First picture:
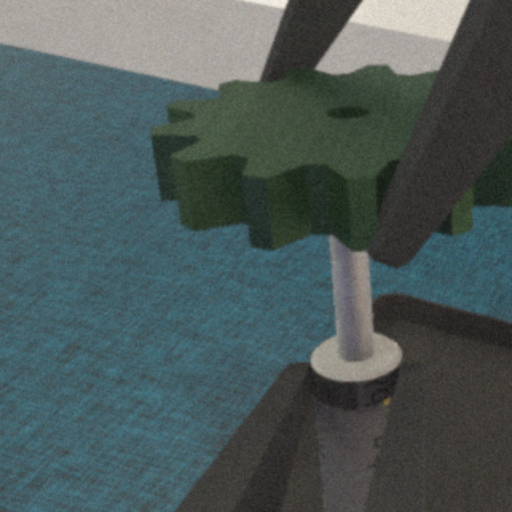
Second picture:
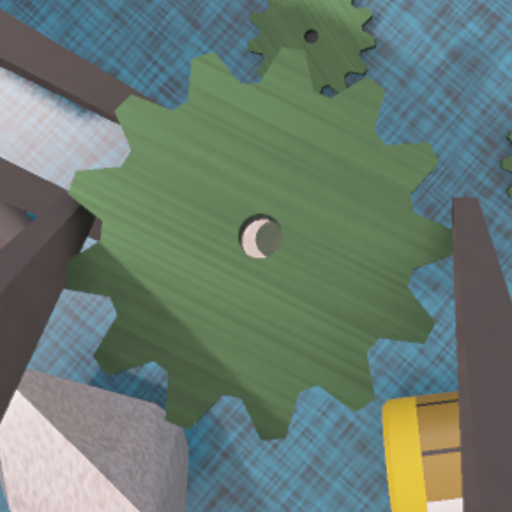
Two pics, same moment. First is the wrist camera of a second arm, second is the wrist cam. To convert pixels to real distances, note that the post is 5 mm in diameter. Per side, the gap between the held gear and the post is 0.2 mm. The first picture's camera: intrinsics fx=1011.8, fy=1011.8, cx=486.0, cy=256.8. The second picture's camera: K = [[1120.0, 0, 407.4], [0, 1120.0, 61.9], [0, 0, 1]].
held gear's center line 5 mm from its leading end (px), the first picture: (349, 138)
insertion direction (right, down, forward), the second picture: [-0.06, 0.23, 0.97]
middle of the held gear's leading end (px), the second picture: (263, 240)
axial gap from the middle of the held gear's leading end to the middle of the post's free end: 7.5 mm
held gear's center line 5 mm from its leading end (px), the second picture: (261, 237)
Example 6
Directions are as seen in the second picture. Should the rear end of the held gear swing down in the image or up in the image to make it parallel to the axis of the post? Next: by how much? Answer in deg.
0°
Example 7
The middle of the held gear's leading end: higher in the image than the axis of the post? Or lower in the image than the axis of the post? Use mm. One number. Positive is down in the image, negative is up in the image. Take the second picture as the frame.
+0.8
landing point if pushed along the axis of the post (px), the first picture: (355, 228)
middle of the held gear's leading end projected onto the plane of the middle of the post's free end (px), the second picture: (267, 244)
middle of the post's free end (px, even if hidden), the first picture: (347, 227)
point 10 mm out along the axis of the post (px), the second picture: (269, 232)
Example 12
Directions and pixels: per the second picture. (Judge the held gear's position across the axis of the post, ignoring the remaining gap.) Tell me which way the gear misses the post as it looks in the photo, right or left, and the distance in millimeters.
Left, 0.9 millimeters
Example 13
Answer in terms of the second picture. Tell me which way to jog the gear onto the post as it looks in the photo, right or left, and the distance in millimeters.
Right, 0.9 millimeters
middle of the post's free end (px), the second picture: (274, 239)
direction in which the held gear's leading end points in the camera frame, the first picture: [0.01, 0.91, 0.42]
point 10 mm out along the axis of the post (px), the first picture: (343, 155)
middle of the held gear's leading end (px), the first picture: (352, 175)
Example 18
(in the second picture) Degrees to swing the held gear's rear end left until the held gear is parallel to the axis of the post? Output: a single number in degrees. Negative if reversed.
+1
